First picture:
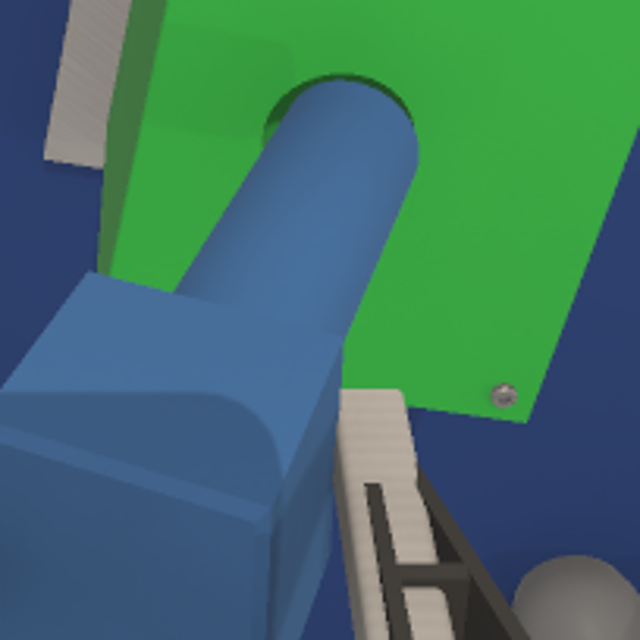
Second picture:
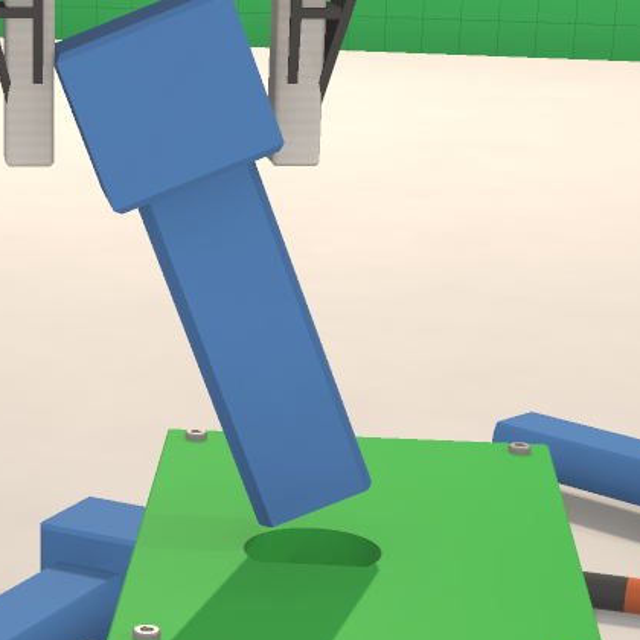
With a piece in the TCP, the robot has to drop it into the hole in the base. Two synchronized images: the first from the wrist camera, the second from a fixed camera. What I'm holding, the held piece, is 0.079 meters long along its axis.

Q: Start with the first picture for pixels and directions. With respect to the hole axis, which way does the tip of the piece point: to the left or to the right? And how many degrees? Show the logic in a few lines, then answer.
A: Tip at (350, 143)
50 mm back along its center line: (228, 375)
If it were straight, that would be at (409, 423)
The difference has a component of 167.8 px to the left
At about 9.64 px/mm, that's 167.8 / 9.64 = 17.4 mm
Its back end leans asin(17.4 / 50) = 20° that way, so its tip points to the right
Answer: 20° right
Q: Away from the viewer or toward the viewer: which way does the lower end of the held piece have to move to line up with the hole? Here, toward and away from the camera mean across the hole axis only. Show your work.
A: The first picture: tip at (350, 143), hole at (338, 139)
The second picture: tip at (314, 500), hole at (312, 550)
Let g be the gap along the axis, d the offset away from the first picture's camera, and s the offset to the right in the first picture
s ≈ 1.5 mm
In the first picture it looks 0.9 mm out along the axis: 0.57 g + 0.82 d - 0.01 s = 0.9
In the second picture it looks 7.8 mm out along the axis: 0.94 g - 0.3 d + 0.13 s = 7.8
Solving: g = 6.9 mm, d = -3.7 mm
Answer: Away
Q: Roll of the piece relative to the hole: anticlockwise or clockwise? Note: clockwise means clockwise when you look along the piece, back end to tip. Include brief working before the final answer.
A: Across its tip, its midline runs from (283, 129) to (419, 158)
Matched to the hole, that would run from (285, 119) to (416, 169)
So it's rolled about 11° anticlockwise
Answer: Anticlockwise
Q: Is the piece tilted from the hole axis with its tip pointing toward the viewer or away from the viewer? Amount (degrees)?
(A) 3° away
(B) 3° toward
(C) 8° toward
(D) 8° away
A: D
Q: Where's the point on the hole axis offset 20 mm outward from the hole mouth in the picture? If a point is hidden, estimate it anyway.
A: (356, 228)
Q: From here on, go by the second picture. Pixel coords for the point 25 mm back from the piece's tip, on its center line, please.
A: (259, 355)
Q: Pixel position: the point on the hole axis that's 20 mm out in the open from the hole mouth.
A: (318, 427)
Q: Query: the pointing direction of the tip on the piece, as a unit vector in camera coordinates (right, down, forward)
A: [0.36, 0.89, 0.27]
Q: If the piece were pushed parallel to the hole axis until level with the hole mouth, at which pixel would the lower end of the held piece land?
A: (312, 541)
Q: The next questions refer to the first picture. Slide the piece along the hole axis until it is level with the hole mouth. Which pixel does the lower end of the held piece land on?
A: (344, 115)
